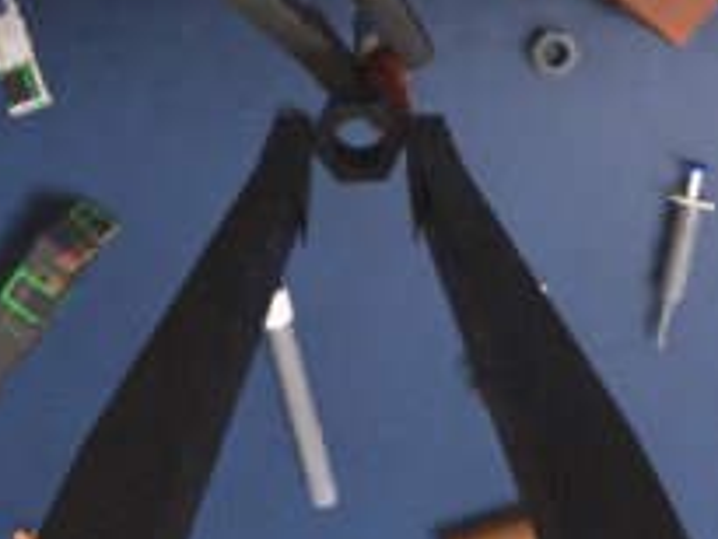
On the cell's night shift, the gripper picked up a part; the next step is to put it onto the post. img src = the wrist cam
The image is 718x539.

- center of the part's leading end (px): (359, 123)
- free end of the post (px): (389, 115)
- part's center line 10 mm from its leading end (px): (359, 144)
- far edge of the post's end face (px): (389, 135)
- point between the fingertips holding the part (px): (359, 138)
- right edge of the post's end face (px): (411, 114)
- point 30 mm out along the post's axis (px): (394, 183)
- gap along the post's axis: 10.8 mm
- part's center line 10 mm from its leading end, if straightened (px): (359, 145)
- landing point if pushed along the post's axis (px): (359, 101)
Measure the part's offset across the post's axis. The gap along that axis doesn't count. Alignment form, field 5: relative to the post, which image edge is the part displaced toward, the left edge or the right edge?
Left edge
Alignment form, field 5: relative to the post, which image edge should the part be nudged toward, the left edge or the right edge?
Right edge
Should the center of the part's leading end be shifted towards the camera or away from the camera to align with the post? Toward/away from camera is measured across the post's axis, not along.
away
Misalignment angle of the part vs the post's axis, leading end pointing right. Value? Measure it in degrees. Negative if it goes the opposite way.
+1.0
